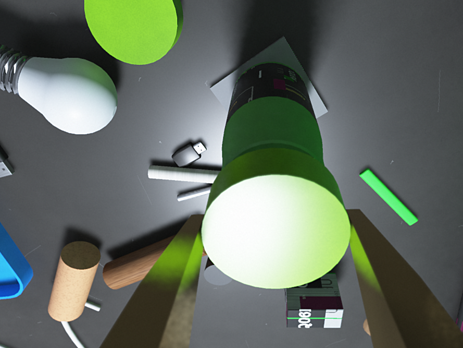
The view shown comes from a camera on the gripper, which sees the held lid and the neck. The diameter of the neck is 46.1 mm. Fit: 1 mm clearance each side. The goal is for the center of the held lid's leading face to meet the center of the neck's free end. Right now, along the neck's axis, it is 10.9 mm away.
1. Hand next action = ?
It's lined up and straight, so push it straight on.
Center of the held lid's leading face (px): [274, 206]
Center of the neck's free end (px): [273, 190]
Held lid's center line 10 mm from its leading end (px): [274, 222]
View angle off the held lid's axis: 36 degrees
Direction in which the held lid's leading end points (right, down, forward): [0.03, -0.55, 0.83]
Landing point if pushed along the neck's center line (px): [273, 191]
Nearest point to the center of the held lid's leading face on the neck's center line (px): [274, 206]
